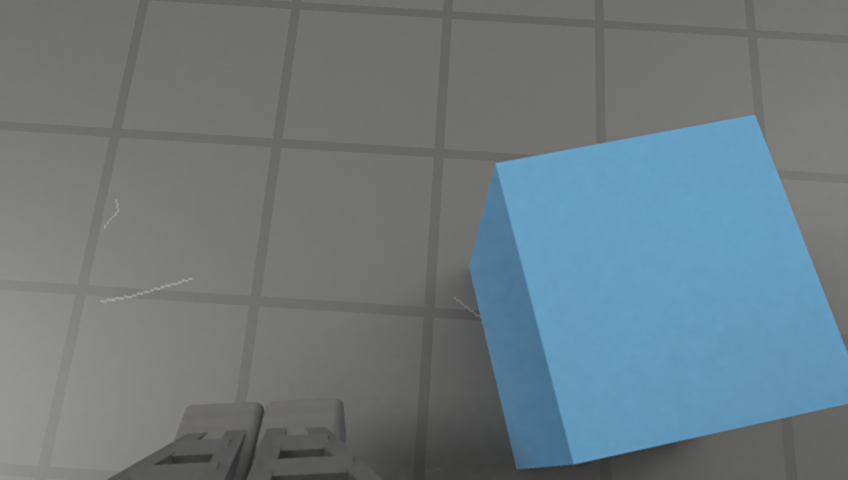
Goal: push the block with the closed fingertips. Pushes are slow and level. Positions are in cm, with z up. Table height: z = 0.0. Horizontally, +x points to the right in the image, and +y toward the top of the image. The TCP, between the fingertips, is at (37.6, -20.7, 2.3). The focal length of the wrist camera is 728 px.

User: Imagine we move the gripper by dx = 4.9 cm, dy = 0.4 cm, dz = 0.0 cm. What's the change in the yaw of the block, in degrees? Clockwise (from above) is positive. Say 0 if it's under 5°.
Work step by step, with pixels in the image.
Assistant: The push goes from (267, 422) to (654, 390).
In the image, it goes mostly right.
The center of mass is at (619, 317). Projected to the push's height, it's at (623, 313).
The push's line passes below the center of mass.
Pushing right, below the center of mass, turns it counterclockwise.
Answer: -58
